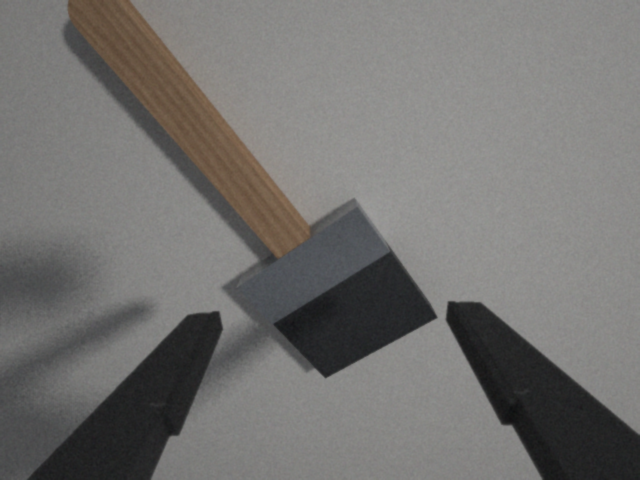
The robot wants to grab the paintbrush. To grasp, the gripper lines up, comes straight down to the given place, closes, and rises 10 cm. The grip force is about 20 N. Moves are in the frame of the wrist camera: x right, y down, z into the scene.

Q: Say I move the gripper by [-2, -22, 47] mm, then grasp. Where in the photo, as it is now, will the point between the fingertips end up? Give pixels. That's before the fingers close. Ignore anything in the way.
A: [325, 244]

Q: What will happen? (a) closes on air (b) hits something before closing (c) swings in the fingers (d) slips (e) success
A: e

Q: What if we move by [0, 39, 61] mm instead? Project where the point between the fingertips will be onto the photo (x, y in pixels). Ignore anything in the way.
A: [328, 364]

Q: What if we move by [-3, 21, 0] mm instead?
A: [324, 378]

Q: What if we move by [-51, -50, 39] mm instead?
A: [214, 181]
